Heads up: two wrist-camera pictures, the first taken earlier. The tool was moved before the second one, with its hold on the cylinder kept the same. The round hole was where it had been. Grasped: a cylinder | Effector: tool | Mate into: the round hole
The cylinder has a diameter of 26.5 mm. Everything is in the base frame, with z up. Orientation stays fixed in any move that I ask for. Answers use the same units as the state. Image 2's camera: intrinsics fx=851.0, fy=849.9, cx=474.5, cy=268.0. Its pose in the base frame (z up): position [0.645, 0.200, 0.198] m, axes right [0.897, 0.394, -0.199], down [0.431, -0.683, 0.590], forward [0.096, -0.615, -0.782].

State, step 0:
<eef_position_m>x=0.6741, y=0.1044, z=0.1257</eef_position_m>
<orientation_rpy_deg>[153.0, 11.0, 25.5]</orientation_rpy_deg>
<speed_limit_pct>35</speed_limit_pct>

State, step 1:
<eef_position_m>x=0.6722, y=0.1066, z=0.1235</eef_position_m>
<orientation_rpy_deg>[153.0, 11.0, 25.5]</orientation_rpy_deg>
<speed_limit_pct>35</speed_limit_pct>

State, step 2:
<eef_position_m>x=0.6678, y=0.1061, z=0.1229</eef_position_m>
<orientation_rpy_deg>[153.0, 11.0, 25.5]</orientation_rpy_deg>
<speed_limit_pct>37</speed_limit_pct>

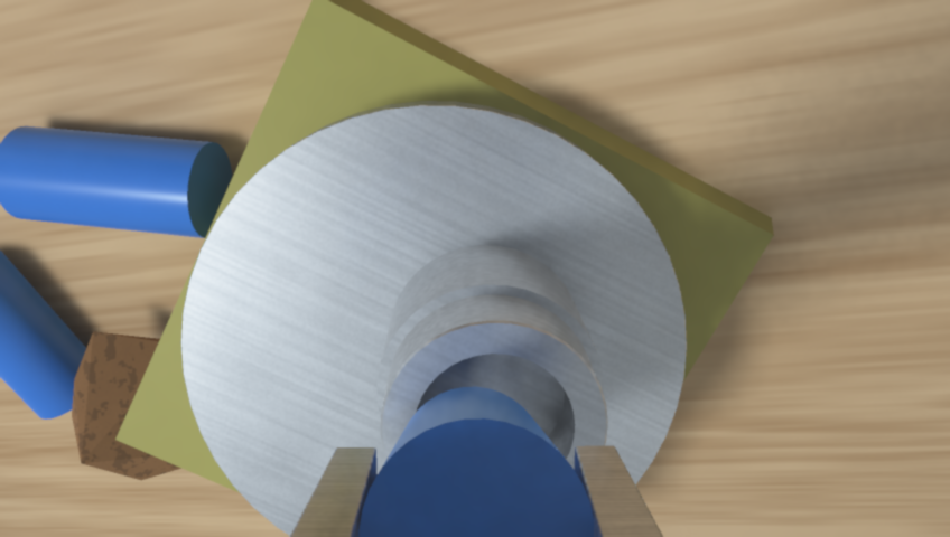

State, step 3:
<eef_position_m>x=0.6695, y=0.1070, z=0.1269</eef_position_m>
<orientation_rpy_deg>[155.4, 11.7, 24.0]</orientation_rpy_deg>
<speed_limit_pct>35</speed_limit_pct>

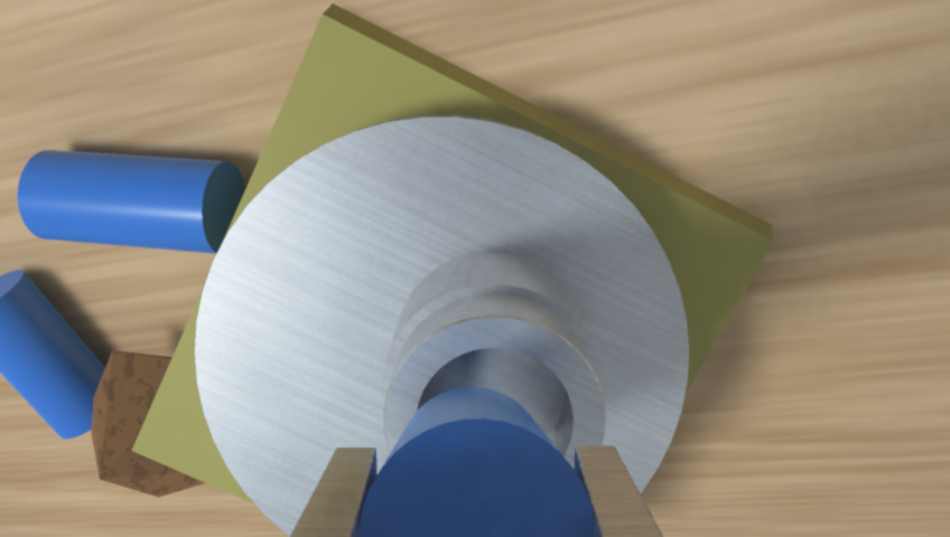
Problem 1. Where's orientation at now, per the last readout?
[155.4, 11.7, 24.0]

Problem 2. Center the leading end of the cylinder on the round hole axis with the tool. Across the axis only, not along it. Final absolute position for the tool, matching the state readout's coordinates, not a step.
x=0.6720, y=0.1111, z=0.1248

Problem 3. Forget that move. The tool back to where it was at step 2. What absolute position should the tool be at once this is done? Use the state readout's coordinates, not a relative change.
x=0.6678, y=0.1061, z=0.1229
